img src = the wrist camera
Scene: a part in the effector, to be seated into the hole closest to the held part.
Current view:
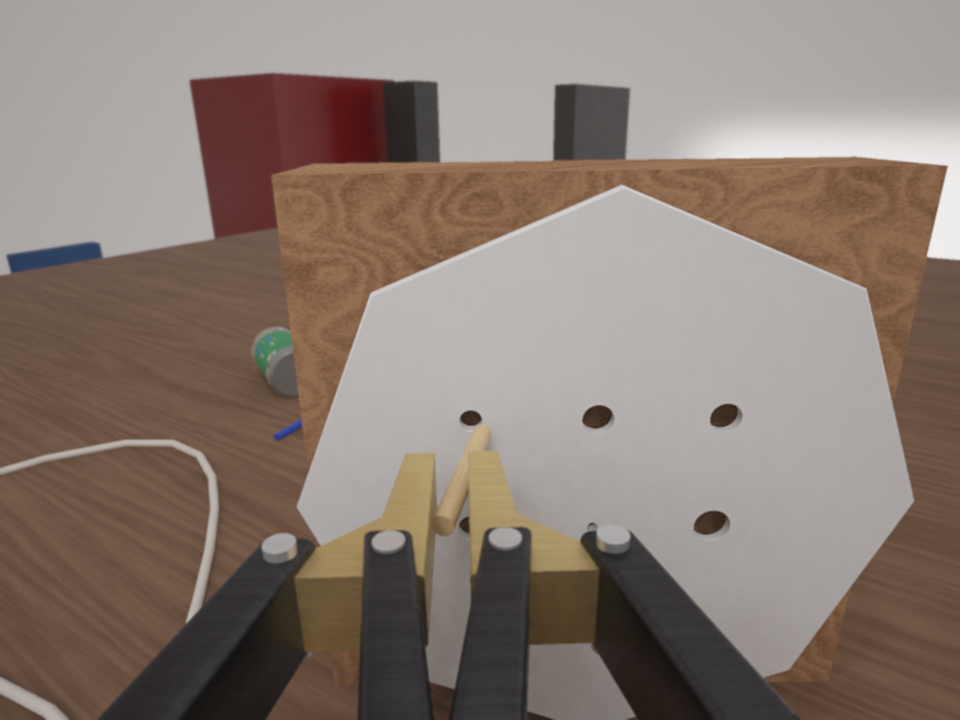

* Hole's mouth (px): (470, 421)
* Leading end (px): (484, 428)
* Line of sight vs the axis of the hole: 26.0°
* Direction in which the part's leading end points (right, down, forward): [0.20, -0.35, 0.92]
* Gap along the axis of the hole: 0.04 cm
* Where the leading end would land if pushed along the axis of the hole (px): (484, 428)

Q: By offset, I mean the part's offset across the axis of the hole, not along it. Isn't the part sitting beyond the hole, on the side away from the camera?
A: Yes

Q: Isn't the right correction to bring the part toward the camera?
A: Yes

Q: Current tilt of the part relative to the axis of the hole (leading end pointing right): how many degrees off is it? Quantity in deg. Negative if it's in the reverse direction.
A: 11.2

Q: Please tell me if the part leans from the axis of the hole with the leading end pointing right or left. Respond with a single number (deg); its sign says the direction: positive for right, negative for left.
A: 11.2
